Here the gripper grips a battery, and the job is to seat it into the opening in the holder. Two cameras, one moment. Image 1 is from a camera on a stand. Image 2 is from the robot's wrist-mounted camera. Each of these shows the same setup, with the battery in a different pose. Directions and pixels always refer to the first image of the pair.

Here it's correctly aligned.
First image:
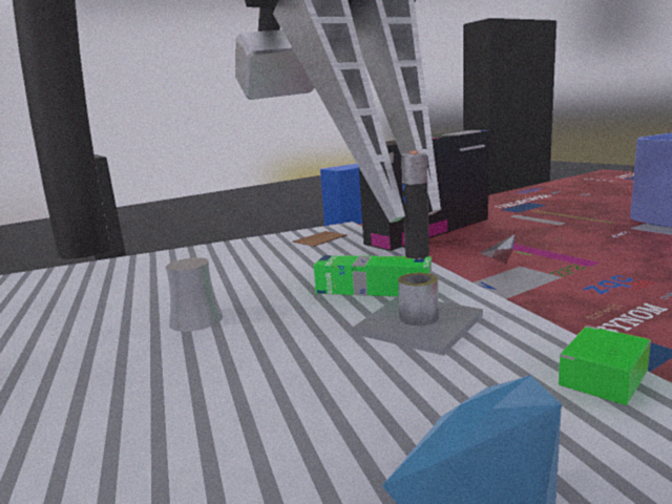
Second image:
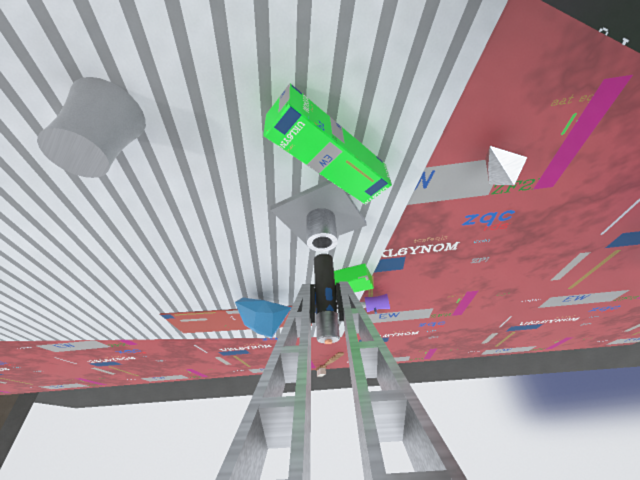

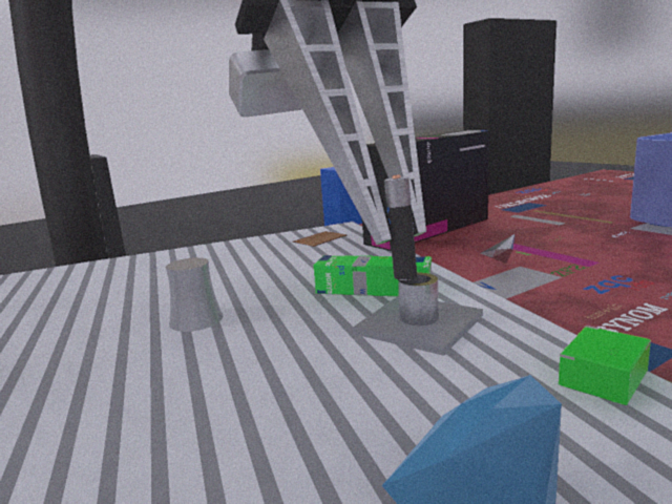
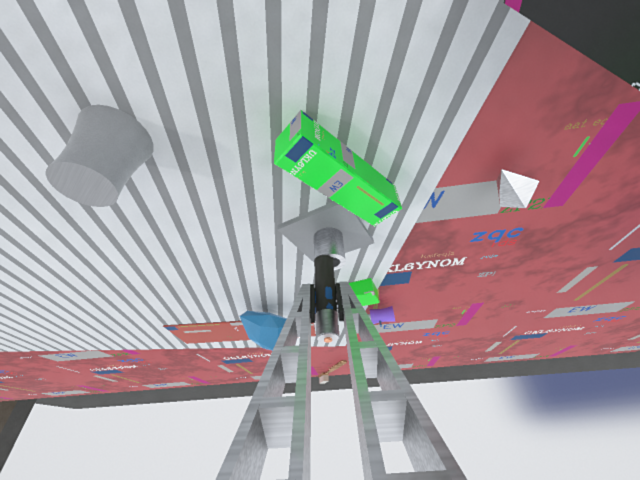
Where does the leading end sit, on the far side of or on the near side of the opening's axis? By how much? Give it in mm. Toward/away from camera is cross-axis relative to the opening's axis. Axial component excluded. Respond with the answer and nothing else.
1.3 mm to the far side
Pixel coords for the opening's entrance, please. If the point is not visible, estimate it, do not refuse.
(417, 279)

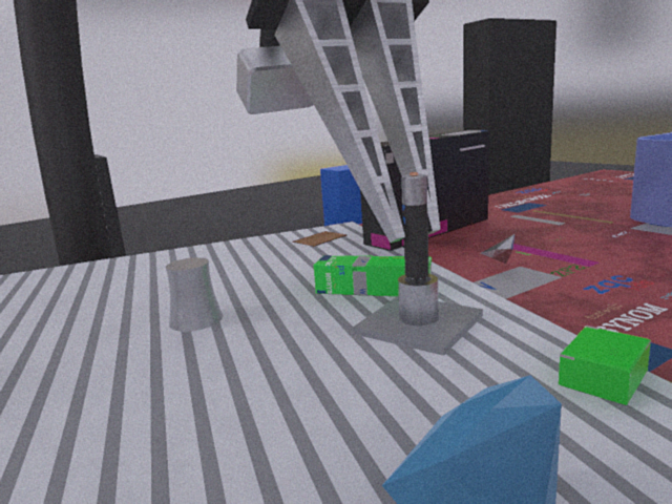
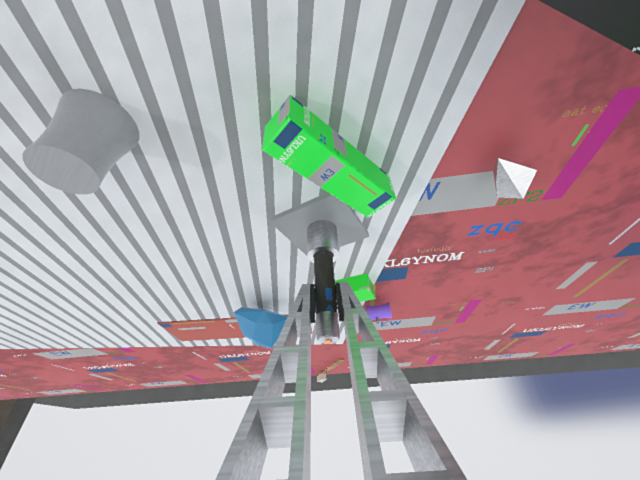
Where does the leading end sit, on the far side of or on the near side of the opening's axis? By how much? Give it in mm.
0.1 mm to the far side
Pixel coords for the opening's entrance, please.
(417, 279)

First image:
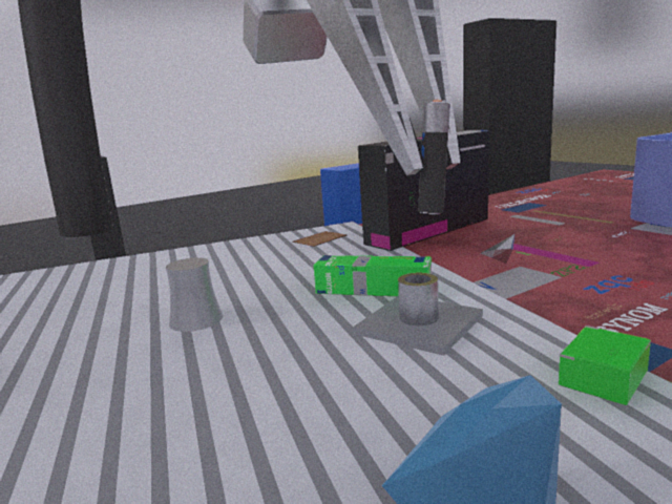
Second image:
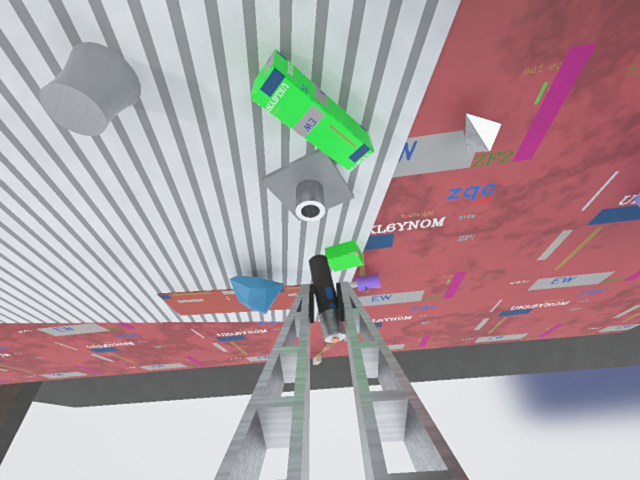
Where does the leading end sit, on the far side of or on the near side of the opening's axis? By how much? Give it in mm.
3.3 mm to the near side
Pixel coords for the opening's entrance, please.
(417, 279)

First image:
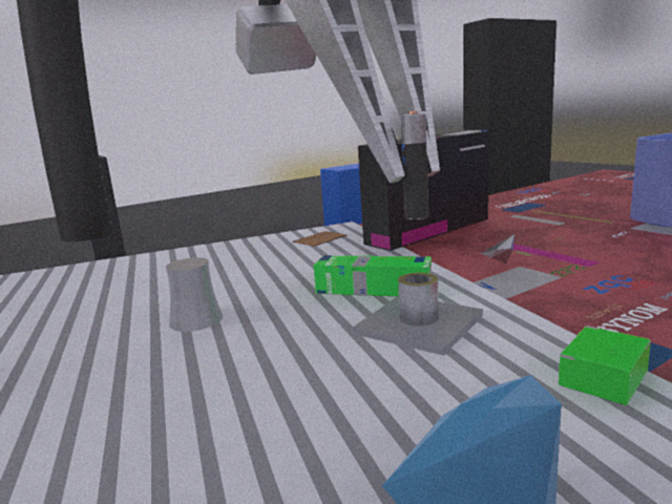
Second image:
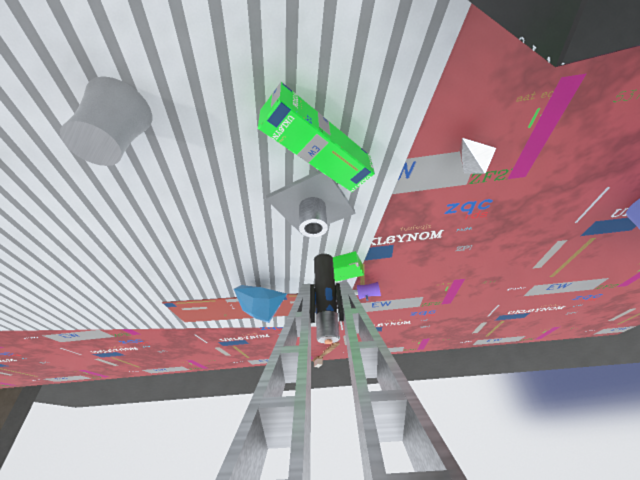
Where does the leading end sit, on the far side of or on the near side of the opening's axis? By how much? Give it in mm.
7.6 mm to the far side
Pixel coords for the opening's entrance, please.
(417, 279)
